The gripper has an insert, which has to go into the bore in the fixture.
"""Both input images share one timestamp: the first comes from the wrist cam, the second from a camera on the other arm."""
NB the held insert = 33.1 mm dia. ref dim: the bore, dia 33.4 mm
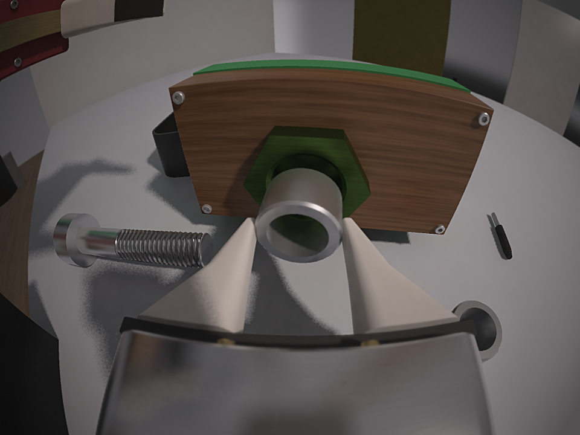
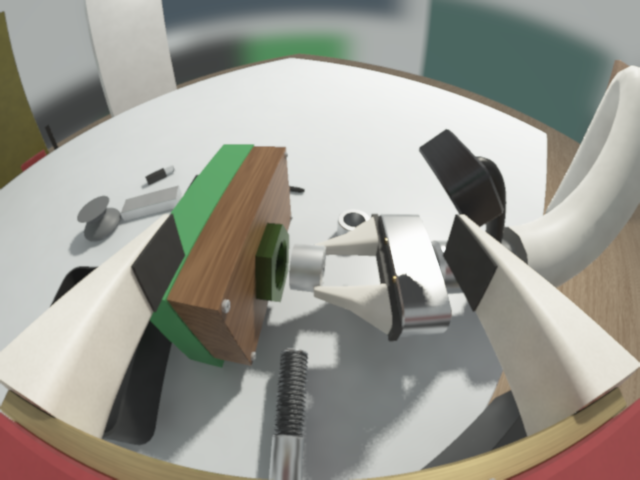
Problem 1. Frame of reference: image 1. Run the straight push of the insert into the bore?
Yes. It's lined up and straight, so slide it straight in.
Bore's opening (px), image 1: x=305, y=189
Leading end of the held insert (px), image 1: x=303, y=201
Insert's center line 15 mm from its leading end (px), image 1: x=299, y=225
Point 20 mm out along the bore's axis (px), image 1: x=300, y=219
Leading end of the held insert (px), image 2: x=293, y=266
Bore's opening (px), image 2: x=281, y=265
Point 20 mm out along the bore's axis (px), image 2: x=309, y=268
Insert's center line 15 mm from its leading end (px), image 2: x=314, y=268
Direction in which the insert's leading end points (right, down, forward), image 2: [-0.99, -0.09, 0.10]
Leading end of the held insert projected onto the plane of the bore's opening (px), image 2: x=281, y=265
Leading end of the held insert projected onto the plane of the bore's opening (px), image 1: x=305, y=189
